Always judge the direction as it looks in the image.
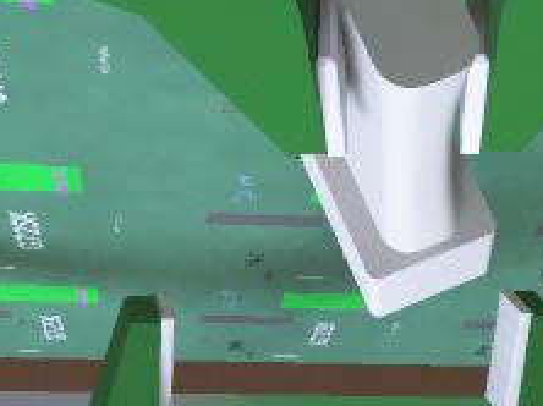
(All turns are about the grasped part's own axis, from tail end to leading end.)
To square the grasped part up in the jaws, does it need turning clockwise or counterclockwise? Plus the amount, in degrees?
clockwise, 23 deg

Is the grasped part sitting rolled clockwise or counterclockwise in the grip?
counterclockwise
